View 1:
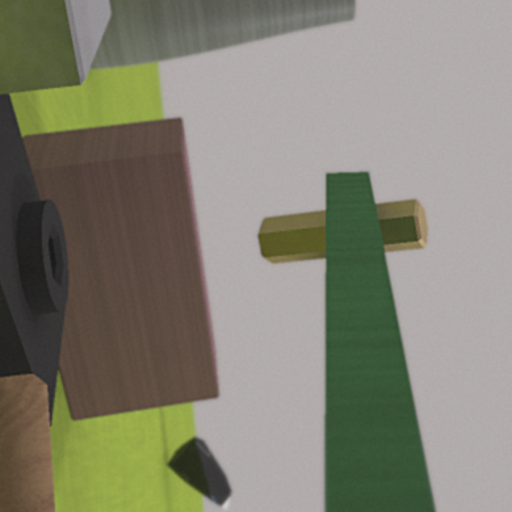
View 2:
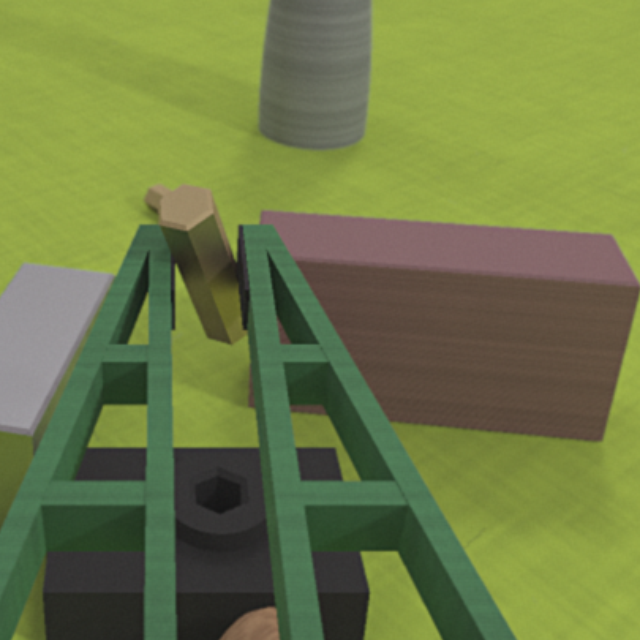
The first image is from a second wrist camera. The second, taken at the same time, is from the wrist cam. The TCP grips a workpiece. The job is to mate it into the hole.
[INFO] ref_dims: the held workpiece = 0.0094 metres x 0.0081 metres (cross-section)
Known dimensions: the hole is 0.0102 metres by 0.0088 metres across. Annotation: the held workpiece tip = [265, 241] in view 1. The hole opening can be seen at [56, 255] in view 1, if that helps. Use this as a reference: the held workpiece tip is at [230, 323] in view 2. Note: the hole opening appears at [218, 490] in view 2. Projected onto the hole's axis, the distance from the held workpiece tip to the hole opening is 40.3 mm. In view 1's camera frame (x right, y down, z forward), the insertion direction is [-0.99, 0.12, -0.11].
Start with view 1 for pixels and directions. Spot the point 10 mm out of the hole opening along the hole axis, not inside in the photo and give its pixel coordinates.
[108, 248]

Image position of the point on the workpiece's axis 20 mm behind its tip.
[363, 230]

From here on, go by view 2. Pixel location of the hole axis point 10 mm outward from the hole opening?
[220, 449]

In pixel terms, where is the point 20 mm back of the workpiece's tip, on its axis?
[202, 251]

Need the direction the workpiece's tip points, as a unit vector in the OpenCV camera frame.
[0.27, 0.67, 0.69]

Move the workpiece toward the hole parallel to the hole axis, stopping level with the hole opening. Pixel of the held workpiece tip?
[223, 503]

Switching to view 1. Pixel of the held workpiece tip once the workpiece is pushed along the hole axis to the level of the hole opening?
[55, 269]

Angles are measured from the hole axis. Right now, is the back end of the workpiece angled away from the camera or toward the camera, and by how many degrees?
Toward the camera, 25.6 degrees

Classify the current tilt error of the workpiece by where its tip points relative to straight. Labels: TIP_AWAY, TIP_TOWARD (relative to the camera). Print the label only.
TIP_AWAY

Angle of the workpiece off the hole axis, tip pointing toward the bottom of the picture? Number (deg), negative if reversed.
-1.0

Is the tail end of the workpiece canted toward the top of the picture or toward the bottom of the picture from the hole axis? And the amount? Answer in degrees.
Down, 1.0°

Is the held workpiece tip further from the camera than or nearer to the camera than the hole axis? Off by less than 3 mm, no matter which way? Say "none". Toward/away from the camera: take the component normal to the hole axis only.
none

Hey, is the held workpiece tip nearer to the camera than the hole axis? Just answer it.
Yes

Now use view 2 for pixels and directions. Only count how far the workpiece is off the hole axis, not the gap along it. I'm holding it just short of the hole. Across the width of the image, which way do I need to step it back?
To the left.

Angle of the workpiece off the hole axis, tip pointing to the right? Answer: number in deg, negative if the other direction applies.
13.7
